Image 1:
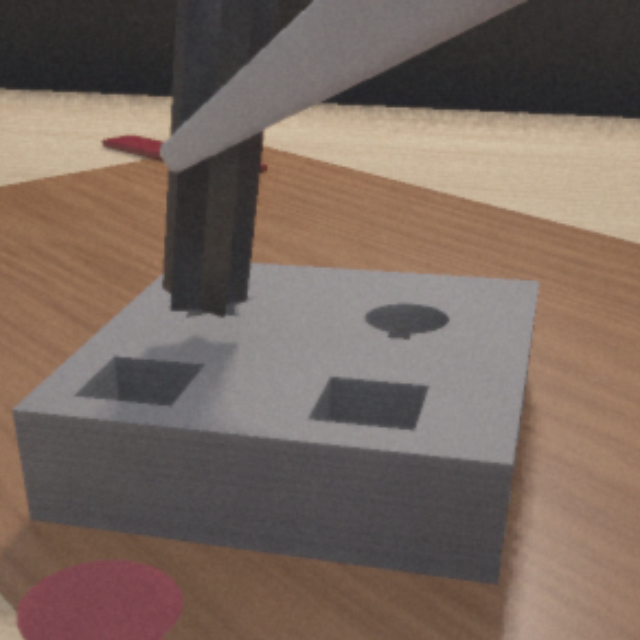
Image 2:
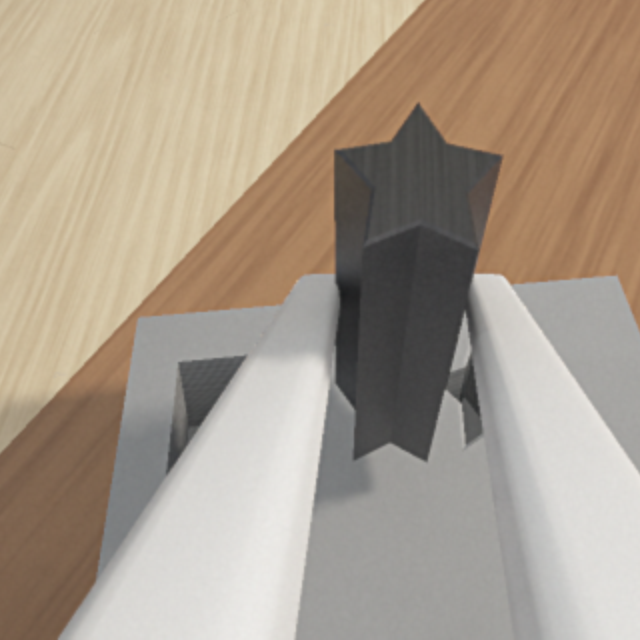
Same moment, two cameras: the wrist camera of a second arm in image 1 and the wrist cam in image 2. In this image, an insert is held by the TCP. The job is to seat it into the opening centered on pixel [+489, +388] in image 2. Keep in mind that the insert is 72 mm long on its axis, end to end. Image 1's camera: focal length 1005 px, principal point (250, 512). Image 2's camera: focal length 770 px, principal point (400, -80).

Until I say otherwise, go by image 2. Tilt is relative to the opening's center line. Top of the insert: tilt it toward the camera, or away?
Away
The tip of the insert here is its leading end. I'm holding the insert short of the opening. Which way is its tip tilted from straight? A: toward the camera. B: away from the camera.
B
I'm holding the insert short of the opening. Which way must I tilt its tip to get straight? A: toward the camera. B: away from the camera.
A
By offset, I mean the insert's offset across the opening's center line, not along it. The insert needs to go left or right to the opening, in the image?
Right
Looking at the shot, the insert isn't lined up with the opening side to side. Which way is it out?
Left
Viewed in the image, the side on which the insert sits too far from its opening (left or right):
Left
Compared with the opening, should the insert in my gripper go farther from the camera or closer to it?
It should go farther from the camera.
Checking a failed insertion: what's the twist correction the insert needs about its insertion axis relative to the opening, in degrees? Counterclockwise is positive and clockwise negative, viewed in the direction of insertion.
7°
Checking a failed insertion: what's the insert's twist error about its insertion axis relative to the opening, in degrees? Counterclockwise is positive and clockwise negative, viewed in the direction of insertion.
-7°
